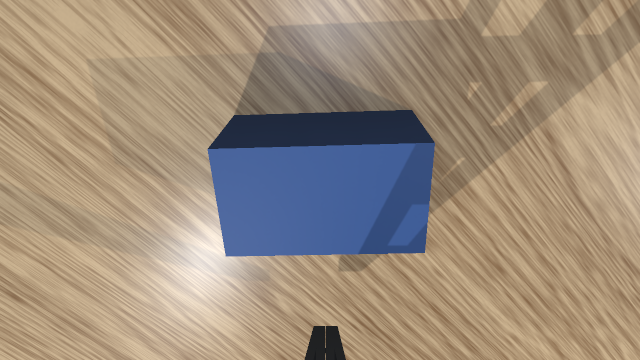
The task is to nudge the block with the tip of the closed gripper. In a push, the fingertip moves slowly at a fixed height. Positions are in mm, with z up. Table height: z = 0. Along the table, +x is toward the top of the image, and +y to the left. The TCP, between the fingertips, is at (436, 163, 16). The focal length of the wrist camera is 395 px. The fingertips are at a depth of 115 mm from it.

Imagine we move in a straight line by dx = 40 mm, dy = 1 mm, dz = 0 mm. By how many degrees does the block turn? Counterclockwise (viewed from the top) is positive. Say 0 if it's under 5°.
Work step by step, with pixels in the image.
The push goes from (325, 331) to (323, 211).
In the image, it goes mostly up.
The center of mass is at (323, 179). Projected to the push's height, it's at (323, 185).
The push's line passes through the center of mass.
Pushing up, through the center of mass, slides it with almost no turn.
Answer: 0
